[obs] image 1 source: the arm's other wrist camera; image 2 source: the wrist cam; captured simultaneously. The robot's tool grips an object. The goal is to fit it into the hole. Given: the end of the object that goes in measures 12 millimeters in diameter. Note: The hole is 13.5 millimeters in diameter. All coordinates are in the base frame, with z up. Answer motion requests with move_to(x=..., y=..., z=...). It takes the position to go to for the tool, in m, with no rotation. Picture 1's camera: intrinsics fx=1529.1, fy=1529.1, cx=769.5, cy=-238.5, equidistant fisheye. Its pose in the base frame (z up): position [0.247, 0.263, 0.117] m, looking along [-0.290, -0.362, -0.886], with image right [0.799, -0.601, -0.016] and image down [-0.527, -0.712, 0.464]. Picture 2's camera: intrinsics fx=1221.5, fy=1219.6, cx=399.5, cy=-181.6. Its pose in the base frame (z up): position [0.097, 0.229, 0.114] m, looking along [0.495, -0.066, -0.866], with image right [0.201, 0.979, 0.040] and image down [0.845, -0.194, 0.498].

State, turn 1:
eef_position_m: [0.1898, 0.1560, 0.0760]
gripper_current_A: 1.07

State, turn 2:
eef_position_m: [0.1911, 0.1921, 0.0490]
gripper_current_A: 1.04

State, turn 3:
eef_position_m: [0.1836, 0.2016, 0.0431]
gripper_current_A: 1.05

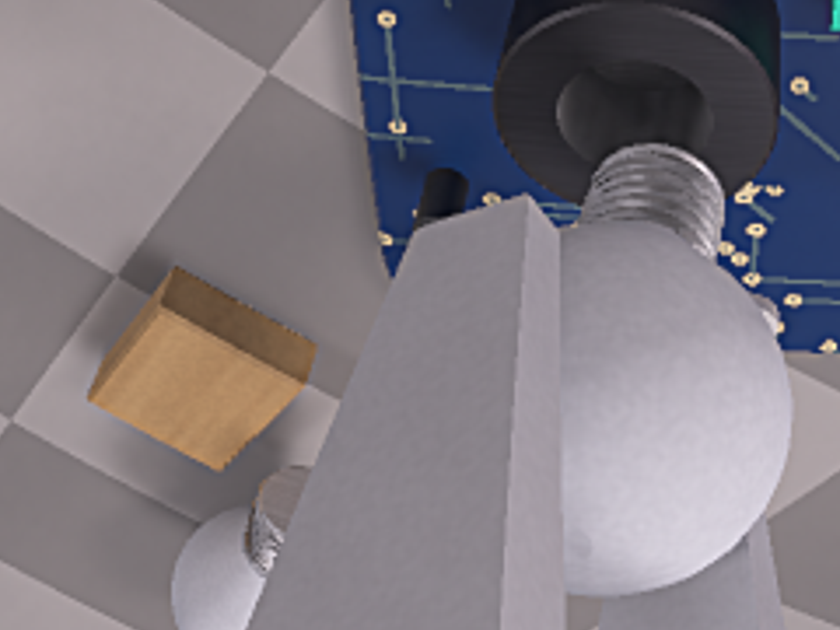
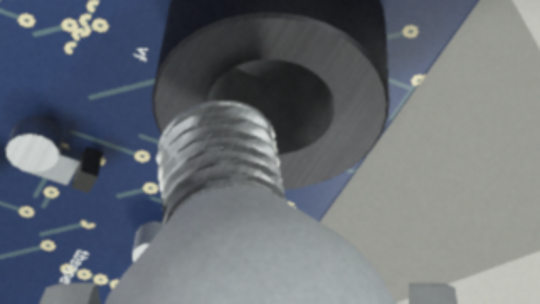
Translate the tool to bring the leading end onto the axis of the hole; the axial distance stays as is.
move_to(x=0.1848, y=0.2069, z=0.0431)
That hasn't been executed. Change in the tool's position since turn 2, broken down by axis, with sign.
[-0.0075, 0.0095, -0.0059]
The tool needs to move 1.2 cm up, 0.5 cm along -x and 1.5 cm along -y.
move_to(x=0.1786, y=0.1866, z=0.0551)
